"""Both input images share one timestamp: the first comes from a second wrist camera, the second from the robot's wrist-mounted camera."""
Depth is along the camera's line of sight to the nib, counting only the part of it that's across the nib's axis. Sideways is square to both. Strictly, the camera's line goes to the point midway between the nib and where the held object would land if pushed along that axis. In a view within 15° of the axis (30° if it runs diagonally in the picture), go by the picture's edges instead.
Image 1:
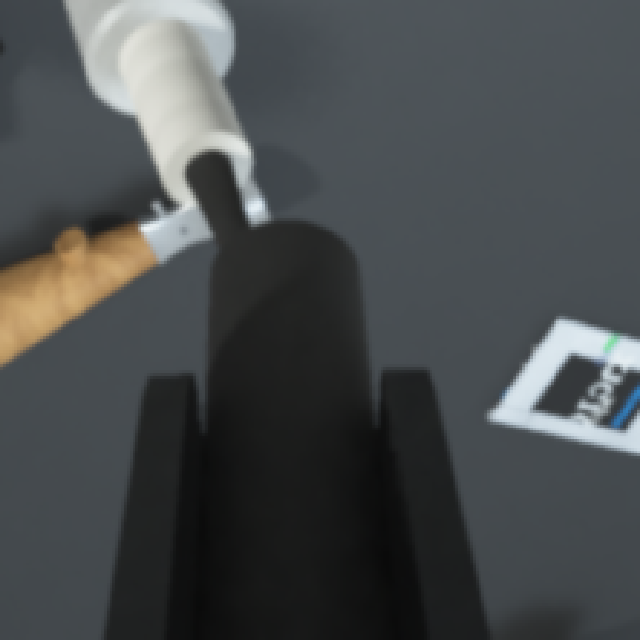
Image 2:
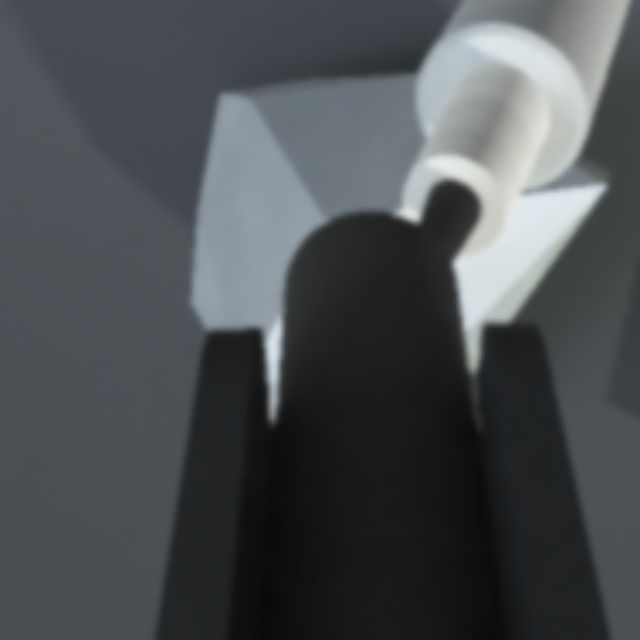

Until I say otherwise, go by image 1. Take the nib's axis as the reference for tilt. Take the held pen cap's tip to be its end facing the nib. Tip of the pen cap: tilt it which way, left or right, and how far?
15.4° to the left
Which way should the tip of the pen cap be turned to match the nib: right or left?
Left
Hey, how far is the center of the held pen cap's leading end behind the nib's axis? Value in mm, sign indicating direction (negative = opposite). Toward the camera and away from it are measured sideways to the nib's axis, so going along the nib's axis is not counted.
1
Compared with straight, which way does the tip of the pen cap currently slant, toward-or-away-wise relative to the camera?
Away from the camera
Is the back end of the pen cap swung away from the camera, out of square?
No
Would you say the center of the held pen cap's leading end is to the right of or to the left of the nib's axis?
right
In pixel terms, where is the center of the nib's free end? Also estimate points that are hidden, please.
(246, 265)
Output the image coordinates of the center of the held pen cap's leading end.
(285, 276)
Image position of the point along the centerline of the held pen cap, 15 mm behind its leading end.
(291, 480)
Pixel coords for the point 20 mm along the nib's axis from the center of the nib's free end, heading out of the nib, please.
(355, 540)
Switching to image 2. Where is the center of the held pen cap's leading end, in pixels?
(371, 289)
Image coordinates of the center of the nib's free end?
(416, 286)
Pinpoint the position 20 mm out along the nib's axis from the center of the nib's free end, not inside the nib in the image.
(304, 524)
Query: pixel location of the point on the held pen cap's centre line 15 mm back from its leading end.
(376, 473)
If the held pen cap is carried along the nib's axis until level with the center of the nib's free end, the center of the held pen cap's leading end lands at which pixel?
(378, 276)
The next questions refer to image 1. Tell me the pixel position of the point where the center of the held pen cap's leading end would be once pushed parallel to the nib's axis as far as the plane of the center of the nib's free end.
(278, 261)
